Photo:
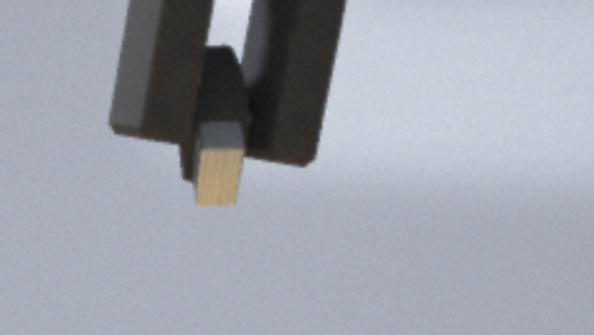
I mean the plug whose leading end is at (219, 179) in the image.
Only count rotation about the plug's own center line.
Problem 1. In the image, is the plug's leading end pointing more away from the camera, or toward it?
Toward
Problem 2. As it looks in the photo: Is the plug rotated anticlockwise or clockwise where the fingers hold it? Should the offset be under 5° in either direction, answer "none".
Anticlockwise
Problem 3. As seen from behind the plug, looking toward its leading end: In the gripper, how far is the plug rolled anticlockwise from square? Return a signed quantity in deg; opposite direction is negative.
-17.6
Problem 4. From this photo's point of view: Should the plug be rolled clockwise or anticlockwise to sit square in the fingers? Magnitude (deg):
Clockwise, 17.6°
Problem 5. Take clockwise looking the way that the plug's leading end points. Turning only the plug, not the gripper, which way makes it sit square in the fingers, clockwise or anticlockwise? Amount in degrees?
Anticlockwise, 17.6°
